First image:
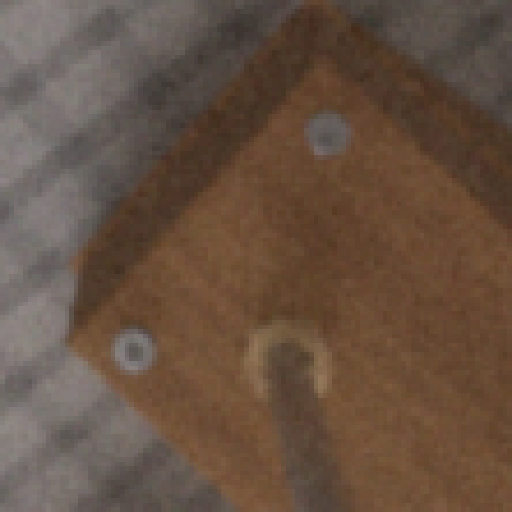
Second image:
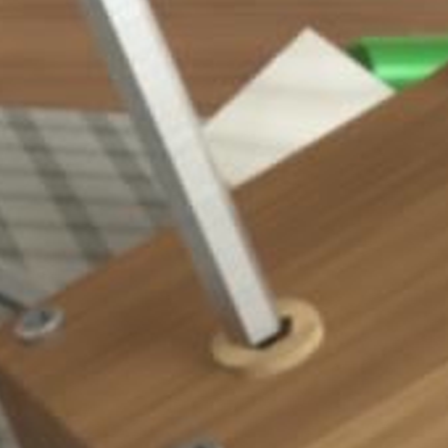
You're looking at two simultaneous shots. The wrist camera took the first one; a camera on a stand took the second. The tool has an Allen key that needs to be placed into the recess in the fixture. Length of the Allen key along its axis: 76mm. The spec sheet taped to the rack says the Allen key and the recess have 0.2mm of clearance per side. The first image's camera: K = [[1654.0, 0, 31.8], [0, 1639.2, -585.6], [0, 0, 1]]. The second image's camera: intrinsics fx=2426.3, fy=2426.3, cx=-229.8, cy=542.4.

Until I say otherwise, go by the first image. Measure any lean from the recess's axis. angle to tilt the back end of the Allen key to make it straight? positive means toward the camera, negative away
-5°
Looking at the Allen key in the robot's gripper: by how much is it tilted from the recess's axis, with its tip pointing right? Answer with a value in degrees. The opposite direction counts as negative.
-5
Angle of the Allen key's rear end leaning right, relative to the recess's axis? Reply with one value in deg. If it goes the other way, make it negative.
5
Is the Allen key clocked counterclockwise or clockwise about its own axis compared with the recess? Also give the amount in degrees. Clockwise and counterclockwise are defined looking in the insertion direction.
2° clockwise
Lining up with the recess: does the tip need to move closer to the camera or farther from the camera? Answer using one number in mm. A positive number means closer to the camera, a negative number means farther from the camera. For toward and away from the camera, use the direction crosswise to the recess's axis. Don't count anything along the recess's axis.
-0.4
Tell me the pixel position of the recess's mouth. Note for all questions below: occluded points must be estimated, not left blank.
[289, 364]
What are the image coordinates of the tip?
[283, 362]
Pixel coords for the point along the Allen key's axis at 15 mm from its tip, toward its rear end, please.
[301, 426]
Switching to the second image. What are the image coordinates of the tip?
[256, 333]
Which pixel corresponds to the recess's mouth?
[264, 332]
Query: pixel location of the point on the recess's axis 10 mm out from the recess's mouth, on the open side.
[228, 237]
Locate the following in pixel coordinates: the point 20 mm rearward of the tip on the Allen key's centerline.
[168, 129]
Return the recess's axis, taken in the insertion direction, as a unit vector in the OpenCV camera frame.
[0.41, 0.75, 0.52]
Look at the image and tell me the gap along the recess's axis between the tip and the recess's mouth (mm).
0.4
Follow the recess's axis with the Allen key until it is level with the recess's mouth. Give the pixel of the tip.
[257, 337]
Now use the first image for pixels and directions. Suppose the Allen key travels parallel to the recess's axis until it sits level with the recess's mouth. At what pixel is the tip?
[283, 360]
